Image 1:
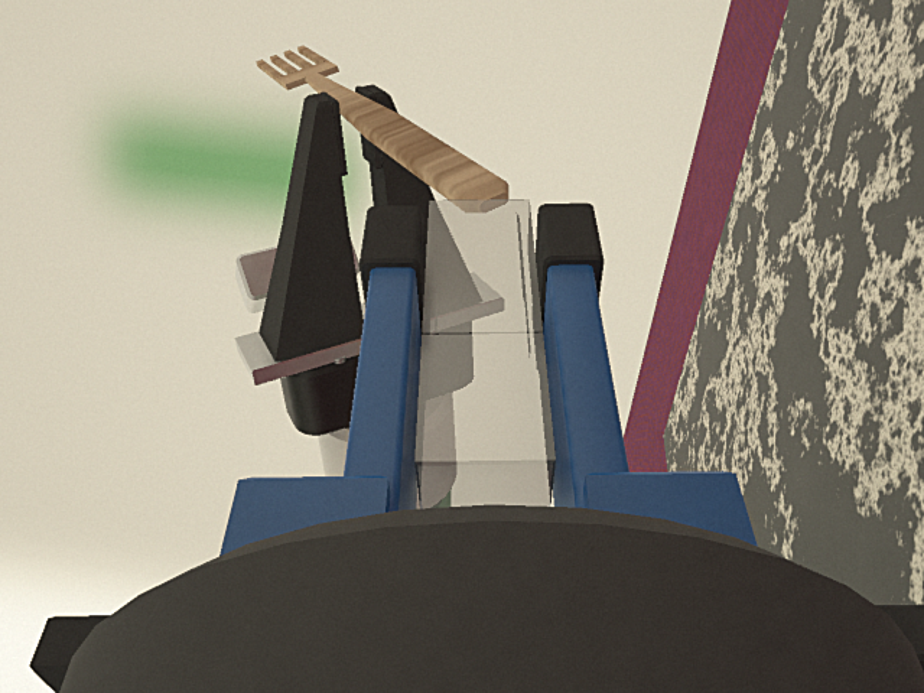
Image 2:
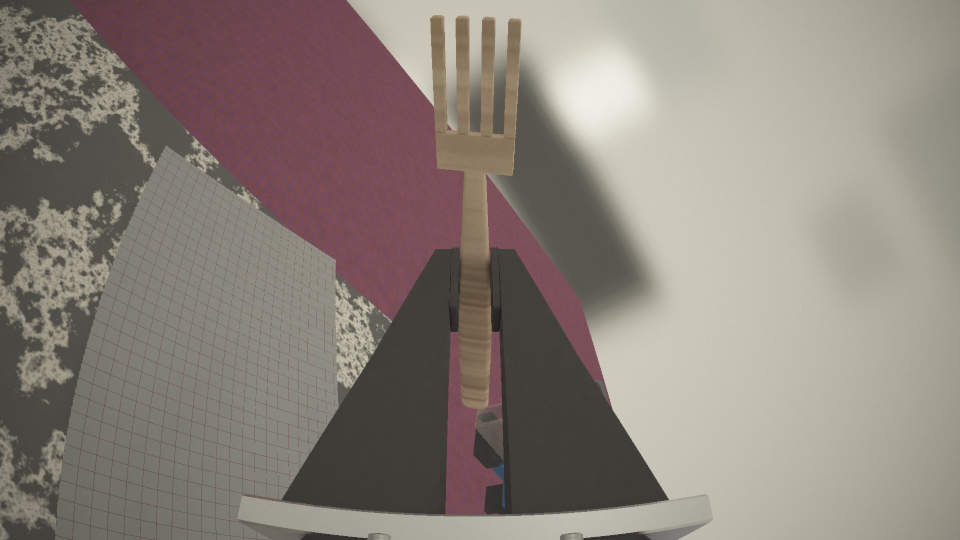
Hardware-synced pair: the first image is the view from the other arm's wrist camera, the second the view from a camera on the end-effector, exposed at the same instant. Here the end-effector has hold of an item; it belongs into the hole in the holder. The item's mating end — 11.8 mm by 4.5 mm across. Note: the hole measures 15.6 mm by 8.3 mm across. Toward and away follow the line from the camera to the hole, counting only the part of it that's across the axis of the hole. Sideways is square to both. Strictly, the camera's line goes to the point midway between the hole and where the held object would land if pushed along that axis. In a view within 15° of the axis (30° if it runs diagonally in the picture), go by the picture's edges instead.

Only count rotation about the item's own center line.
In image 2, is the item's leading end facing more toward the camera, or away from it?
Away
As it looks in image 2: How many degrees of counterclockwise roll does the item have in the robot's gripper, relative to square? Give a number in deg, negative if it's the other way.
-10.3
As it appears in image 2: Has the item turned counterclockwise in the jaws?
No
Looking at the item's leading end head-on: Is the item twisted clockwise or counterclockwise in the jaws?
Counterclockwise
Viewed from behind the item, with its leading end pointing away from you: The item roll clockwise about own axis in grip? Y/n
Yes
